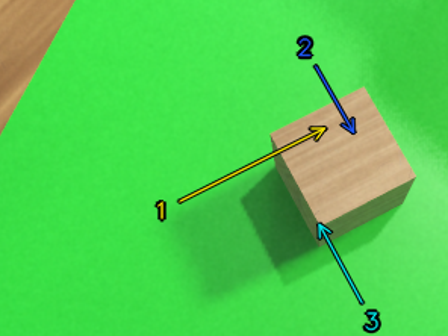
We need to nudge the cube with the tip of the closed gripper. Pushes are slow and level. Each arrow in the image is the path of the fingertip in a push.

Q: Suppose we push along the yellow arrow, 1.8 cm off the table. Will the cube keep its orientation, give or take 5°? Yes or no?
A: No
